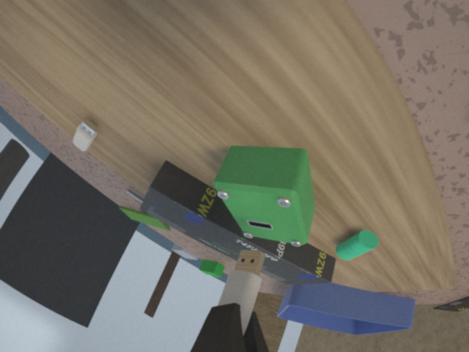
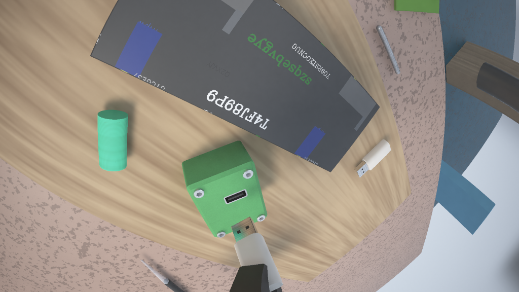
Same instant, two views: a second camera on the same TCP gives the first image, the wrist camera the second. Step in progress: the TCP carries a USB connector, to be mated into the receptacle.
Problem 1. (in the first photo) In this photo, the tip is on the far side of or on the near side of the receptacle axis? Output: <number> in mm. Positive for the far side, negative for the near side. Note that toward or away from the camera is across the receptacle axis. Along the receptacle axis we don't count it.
-4
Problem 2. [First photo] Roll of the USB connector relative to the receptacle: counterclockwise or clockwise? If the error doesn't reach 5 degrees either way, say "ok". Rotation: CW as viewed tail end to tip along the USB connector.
counterclockwise
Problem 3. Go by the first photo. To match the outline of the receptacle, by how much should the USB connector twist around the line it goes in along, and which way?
Clockwise, 15°.
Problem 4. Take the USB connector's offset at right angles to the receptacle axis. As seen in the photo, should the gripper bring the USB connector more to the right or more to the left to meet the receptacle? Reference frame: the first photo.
It should bring it more to the left.
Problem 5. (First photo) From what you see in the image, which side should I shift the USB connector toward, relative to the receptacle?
The left
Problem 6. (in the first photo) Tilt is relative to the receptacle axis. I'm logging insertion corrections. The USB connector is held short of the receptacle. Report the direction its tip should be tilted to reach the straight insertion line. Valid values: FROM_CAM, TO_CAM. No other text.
TO_CAM
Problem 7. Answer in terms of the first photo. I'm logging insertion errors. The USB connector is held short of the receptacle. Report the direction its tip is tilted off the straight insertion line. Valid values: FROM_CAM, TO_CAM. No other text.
FROM_CAM
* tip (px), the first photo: [253, 252]
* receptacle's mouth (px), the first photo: [259, 224]
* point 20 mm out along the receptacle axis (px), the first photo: [247, 259]
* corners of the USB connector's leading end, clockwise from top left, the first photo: [240, 249], [261, 250], [265, 254], [245, 253]
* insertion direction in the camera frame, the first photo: [0.34, -0.78, 0.52]
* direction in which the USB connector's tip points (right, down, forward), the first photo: [0.31, -0.75, 0.58]
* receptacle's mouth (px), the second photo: [235, 196]
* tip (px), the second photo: [241, 223]
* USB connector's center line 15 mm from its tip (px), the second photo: [250, 245]
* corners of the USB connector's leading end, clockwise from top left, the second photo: [230, 226], [249, 216], [253, 219], [234, 229]
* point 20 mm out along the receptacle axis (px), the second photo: [247, 221]
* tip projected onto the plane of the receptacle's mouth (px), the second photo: [232, 202]
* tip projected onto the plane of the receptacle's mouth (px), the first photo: [263, 222]
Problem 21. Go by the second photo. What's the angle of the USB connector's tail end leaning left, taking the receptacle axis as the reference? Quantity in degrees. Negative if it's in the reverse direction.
3
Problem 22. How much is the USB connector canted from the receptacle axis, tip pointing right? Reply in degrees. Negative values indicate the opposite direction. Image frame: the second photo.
3
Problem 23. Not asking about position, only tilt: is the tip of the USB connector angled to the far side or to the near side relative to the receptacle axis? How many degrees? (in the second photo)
near side, 3 degrees
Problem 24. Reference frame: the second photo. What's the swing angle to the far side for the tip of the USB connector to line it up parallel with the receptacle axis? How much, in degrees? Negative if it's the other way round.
3
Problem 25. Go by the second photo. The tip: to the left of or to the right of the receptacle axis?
left
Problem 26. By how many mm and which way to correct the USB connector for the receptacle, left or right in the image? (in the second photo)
3 mm right
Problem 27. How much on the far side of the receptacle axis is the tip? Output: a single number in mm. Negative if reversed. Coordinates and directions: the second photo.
4
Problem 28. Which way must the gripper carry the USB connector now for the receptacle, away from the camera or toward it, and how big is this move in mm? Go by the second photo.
Toward the camera, 4 mm.
